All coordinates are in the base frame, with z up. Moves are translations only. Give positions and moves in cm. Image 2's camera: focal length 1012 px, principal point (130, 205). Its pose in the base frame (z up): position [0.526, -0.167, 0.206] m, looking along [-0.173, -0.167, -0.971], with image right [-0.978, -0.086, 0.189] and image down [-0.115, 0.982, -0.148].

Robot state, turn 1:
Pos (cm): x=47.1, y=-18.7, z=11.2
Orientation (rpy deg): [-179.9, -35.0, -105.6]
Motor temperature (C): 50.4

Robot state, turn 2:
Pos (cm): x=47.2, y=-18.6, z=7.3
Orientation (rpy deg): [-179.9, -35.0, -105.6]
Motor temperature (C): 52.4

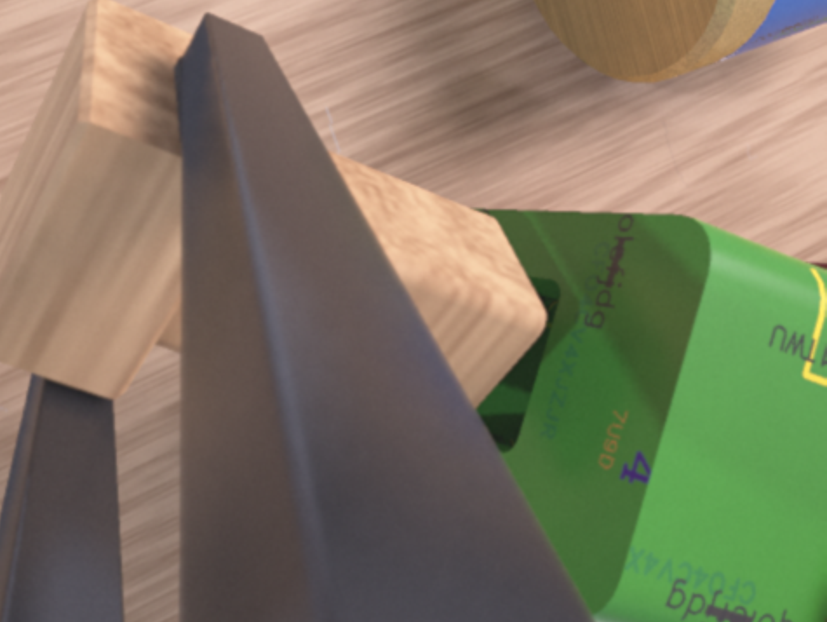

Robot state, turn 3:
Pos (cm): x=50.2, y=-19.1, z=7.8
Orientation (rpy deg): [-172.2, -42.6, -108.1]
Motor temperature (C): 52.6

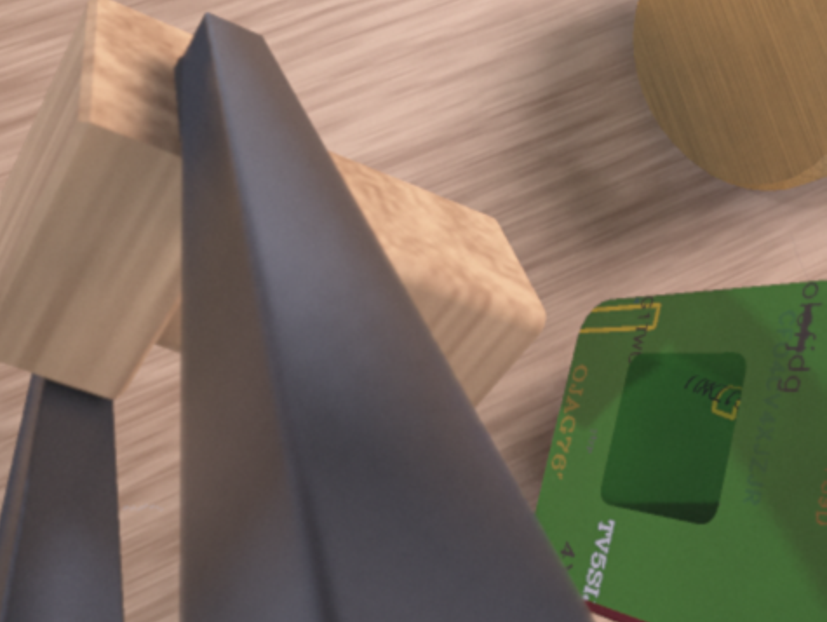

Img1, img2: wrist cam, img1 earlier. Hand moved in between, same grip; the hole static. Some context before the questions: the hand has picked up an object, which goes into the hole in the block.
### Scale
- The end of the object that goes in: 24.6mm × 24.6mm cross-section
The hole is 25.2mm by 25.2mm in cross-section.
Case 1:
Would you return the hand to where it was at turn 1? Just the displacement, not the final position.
x=-3.1, y=0.4, z=3.4
